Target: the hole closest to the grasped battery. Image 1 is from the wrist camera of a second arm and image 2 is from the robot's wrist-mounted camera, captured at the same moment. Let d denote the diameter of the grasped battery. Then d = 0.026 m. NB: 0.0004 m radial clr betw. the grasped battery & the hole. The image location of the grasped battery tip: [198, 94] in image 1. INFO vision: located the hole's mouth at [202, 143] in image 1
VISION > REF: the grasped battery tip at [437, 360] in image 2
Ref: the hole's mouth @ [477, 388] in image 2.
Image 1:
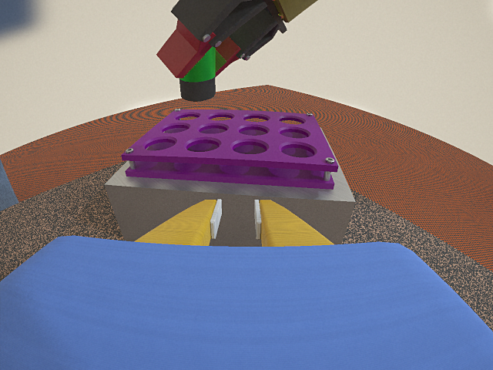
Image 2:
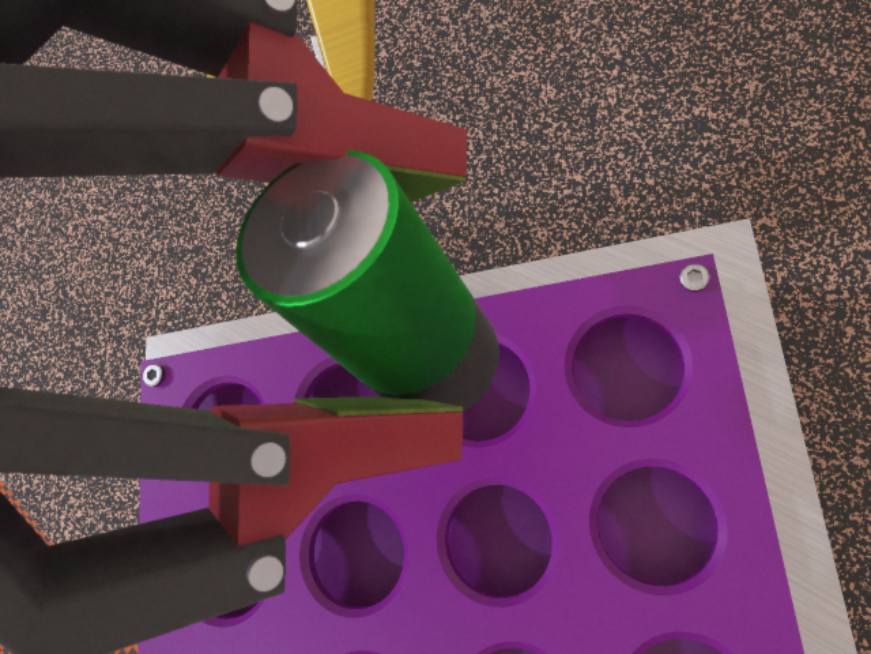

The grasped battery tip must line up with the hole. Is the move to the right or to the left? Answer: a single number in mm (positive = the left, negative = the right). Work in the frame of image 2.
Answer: +1

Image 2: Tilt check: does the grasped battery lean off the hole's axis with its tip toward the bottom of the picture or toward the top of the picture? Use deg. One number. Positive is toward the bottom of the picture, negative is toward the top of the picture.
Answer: +13

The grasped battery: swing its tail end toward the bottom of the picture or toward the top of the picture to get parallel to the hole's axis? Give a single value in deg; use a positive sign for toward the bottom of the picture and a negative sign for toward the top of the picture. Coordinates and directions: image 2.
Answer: +13

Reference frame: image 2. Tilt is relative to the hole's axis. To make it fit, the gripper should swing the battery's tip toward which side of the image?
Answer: Left

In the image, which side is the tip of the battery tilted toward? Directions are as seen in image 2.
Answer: Right

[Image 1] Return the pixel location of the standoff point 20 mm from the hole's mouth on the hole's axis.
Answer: [201, 120]

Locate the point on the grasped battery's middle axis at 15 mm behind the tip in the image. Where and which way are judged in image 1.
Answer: [197, 75]

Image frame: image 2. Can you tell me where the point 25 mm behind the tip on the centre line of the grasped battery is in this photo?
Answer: [386, 303]

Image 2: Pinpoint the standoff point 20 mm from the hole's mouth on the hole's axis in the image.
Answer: [457, 376]

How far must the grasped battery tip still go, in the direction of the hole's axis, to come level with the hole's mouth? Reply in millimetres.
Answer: 41 mm

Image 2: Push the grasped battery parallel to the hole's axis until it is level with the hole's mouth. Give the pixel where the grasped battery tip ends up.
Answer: [481, 388]

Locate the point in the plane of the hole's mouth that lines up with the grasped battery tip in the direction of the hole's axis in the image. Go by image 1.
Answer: [201, 143]

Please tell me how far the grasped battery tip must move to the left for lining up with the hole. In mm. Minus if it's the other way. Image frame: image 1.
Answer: -1

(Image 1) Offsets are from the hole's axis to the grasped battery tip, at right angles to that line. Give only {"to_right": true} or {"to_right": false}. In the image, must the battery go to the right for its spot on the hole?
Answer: {"to_right": true}
